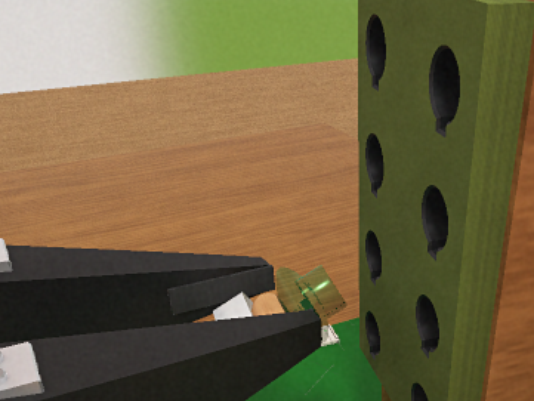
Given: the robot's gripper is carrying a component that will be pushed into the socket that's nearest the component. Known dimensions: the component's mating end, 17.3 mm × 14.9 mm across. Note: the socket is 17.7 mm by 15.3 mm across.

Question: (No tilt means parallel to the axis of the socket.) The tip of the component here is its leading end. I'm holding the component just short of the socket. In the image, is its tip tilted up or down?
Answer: Up

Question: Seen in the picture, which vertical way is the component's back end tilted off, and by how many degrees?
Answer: Down, 23.5°

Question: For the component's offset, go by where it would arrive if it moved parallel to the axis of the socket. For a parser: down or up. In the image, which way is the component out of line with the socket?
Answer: down

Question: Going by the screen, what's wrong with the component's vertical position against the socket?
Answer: It's low

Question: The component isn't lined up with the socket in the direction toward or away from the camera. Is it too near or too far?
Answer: Too near

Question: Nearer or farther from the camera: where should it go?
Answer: farther

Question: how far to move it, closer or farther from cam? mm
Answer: farther, 2.5 mm

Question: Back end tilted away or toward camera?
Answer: away

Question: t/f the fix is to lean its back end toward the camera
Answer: true
